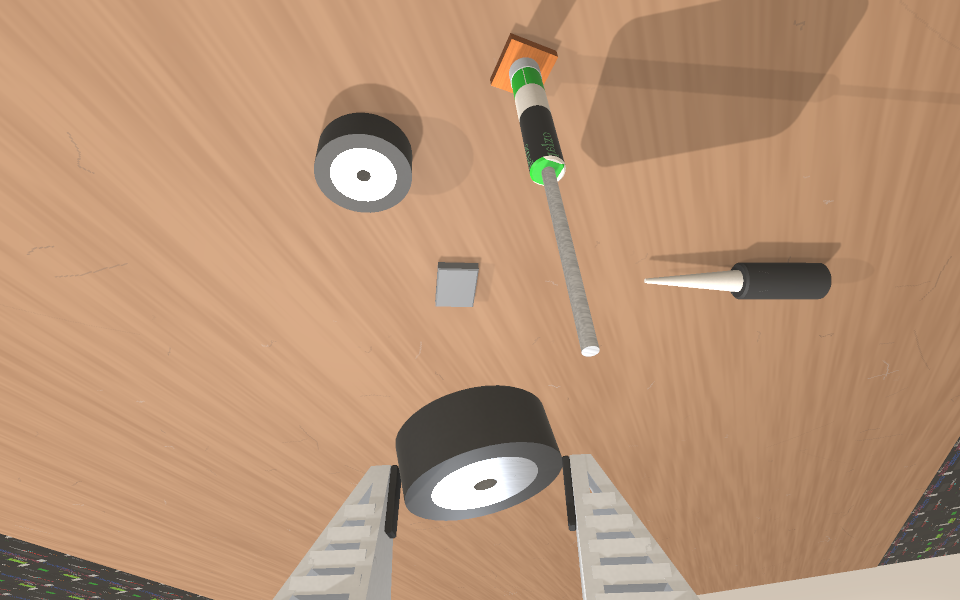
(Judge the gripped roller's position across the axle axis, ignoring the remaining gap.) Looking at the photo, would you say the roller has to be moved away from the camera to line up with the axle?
No
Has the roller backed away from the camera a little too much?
Yes
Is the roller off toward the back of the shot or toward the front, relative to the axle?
Toward the back
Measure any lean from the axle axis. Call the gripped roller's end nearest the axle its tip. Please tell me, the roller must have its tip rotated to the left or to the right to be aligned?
To the right.
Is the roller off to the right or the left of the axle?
It's off to the left.
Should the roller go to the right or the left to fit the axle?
It should go to the right.
